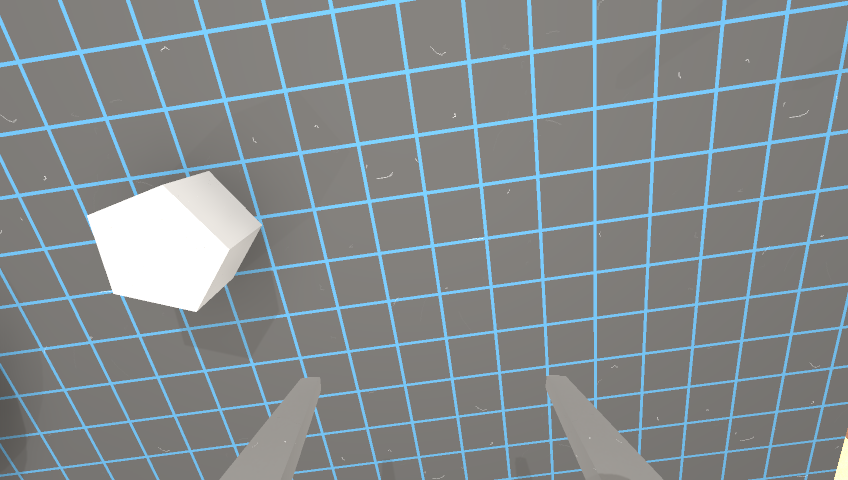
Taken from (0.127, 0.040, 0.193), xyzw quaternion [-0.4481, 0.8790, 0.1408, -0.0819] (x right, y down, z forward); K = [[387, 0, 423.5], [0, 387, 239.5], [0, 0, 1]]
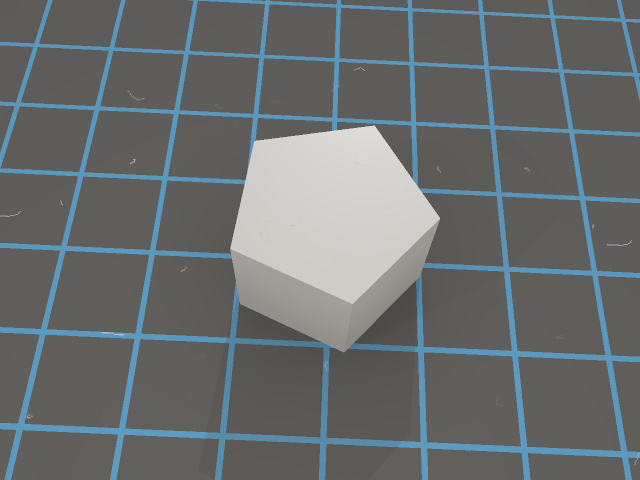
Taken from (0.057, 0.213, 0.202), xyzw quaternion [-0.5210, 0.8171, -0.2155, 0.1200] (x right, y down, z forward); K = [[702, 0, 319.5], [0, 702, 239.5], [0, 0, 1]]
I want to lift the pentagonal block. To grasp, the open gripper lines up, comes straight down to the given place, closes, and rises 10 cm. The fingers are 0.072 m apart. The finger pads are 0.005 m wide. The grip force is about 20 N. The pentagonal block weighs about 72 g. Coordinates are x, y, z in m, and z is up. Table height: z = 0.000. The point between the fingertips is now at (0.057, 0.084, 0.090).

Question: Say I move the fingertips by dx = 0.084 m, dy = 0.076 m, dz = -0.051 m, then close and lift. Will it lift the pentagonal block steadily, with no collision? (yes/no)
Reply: no

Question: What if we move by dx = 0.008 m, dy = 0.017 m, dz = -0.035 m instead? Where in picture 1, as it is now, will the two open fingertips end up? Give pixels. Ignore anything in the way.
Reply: (295, 332) and (473, 331)

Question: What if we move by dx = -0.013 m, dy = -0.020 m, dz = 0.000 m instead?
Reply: (397, 378) and (621, 376)

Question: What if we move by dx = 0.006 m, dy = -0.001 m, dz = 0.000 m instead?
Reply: (312, 368) and (541, 366)

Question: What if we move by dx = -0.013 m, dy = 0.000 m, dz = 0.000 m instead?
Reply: (346, 409) and (565, 407)

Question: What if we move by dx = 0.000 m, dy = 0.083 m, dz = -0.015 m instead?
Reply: (166, 462) and (351, 460)

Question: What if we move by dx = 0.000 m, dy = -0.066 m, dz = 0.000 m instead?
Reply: (494, 270) and (741, 269)

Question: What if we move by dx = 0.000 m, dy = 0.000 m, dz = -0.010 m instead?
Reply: (327, 363) and (536, 361)

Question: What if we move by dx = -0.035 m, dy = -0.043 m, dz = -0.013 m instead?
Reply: (486, 365) and (687, 363)
